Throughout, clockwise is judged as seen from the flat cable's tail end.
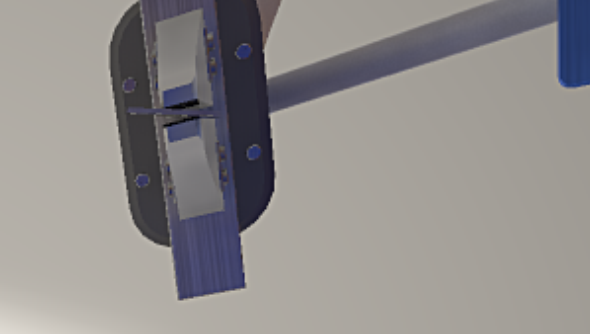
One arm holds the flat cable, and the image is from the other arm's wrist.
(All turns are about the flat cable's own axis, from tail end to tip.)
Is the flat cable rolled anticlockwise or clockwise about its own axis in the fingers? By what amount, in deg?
18 degrees anticlockwise
